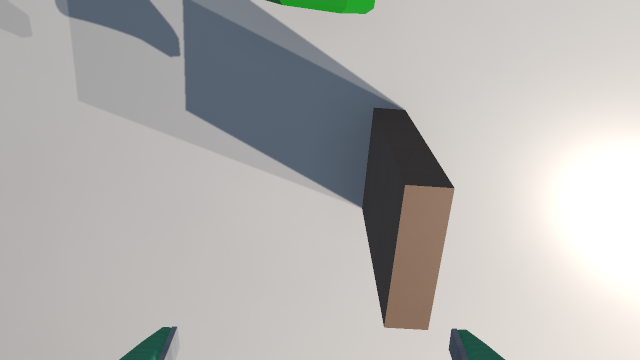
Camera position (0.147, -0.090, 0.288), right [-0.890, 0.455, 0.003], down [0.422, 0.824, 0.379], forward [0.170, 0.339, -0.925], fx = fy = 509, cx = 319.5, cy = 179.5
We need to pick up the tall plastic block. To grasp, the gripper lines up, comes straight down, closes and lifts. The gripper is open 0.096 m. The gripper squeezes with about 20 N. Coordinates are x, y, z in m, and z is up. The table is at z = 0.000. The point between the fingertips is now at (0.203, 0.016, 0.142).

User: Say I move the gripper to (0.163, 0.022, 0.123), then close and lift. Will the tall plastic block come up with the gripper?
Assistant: No.

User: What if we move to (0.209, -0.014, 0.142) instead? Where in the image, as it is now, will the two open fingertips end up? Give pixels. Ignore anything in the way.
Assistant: (114, 278) and (399, 281)

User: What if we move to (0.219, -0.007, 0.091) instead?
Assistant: (148, 235) and (368, 237)

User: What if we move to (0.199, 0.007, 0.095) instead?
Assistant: (202, 245) and (423, 247)

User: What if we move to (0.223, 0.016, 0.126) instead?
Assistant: (145, 328) and (390, 330)
